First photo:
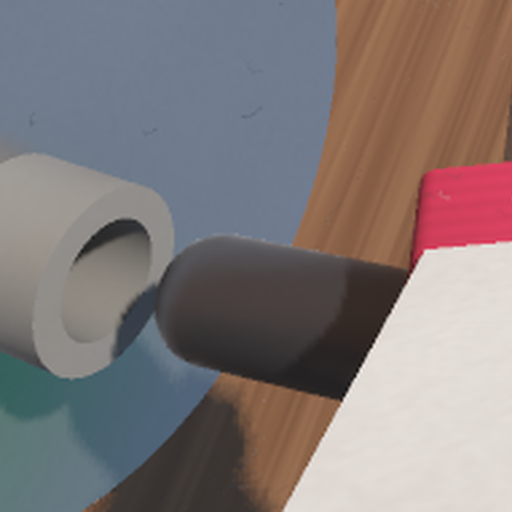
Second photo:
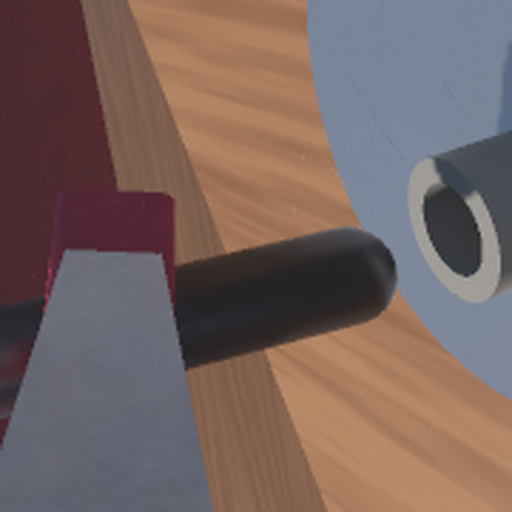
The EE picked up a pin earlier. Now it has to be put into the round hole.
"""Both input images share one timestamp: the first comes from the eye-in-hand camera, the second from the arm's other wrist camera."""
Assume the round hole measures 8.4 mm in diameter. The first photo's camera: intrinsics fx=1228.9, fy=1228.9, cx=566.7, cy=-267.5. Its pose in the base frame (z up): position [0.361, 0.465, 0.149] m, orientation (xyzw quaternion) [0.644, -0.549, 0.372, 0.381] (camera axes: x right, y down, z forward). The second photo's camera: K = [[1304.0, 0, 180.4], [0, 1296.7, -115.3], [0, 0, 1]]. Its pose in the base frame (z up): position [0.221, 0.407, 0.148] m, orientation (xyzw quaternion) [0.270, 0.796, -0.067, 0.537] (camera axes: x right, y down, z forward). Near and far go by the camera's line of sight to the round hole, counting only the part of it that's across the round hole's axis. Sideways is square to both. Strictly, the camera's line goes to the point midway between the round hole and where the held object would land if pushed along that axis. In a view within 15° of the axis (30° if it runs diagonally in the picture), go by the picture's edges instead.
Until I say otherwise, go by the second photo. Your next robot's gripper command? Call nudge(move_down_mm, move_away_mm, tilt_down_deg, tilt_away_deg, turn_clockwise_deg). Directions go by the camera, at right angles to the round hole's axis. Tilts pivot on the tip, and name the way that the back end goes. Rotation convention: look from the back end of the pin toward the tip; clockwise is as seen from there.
nudge(-1.0, -1.3, 5, -4, 0)
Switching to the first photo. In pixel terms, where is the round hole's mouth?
[108, 279]
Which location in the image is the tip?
[168, 288]
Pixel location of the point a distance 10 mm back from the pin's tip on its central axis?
[295, 316]
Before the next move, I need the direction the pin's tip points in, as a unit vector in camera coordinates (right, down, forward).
[-0.94, -0.03, 0.34]
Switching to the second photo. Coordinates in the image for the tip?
[391, 264]
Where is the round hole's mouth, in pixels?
[451, 229]
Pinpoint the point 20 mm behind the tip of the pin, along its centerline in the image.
[173, 318]
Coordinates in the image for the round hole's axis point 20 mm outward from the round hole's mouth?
[254, 301]
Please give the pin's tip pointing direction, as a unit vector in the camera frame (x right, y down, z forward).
[0.94, -0.13, 0.32]
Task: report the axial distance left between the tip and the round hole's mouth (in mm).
6
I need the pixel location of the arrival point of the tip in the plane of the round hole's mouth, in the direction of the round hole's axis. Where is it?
[449, 243]
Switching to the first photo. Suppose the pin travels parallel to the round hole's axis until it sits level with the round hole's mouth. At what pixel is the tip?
[101, 263]
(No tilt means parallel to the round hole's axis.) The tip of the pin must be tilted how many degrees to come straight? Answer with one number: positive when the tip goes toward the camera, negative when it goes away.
-3.5°
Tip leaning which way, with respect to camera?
Toward the camera.
